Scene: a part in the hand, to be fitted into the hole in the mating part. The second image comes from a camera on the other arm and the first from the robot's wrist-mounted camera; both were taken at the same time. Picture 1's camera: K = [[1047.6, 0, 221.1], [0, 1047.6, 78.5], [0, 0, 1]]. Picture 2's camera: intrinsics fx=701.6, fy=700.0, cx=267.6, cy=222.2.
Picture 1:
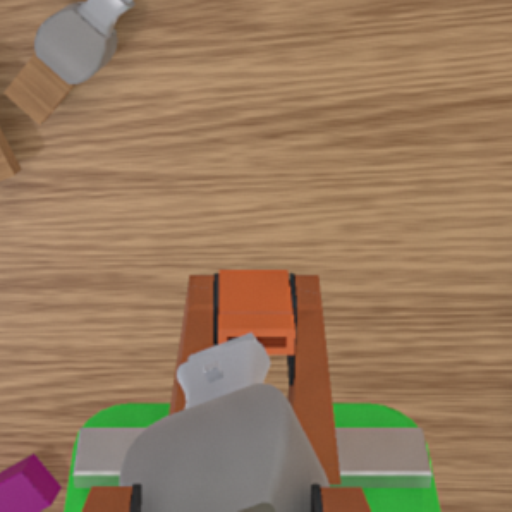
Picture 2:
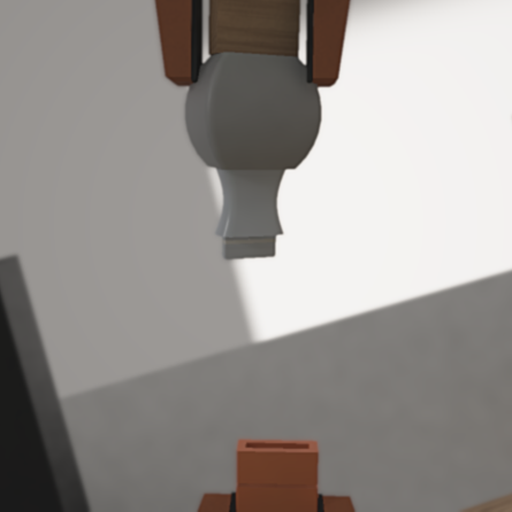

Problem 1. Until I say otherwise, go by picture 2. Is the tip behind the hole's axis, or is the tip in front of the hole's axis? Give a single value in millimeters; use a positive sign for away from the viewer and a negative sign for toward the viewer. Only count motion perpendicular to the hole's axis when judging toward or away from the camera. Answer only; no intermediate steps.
+20.2
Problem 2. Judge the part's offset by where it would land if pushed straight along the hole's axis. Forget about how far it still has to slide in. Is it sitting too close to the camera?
No
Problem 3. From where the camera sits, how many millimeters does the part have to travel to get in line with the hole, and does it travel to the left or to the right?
6.4 mm, to the right
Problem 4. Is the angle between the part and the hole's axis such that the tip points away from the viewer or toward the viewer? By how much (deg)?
away, 3.8 degrees
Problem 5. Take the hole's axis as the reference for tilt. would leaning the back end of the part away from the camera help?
yes
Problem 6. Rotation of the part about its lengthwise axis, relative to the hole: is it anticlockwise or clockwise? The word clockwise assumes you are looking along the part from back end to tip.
anticlockwise
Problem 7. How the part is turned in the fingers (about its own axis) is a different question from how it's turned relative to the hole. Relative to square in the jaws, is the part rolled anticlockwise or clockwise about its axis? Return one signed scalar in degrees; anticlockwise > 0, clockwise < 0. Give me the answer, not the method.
+23.7
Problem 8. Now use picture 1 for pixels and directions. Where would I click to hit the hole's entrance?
x=256, y=342
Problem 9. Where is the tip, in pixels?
x=222, y=349
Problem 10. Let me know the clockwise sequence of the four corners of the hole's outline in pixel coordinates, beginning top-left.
x=226, y=336, x=287, y=336, x=286, y=348, x=226, y=348
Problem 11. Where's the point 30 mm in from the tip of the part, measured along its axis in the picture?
x=225, y=476
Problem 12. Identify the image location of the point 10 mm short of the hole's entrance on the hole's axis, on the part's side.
x=258, y=369
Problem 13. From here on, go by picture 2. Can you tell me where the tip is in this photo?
x=249, y=257
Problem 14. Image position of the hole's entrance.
x=277, y=445
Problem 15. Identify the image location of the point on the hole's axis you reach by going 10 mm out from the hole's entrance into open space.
x=278, y=395
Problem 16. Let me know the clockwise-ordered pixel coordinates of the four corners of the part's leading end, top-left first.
x=222, y=258, x=271, y=255, x=274, y=257, x=226, y=260
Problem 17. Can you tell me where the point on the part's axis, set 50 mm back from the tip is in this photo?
x=254, y=25
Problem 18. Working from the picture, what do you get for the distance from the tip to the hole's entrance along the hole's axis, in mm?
34.6 mm
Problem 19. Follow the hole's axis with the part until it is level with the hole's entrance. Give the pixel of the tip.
x=247, y=410
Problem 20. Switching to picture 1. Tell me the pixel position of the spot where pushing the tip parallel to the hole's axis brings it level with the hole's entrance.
x=223, y=254
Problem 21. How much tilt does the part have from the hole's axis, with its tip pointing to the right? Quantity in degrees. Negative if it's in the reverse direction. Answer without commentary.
-0.8
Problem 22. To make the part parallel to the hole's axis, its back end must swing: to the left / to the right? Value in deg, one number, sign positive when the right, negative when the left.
-0.8
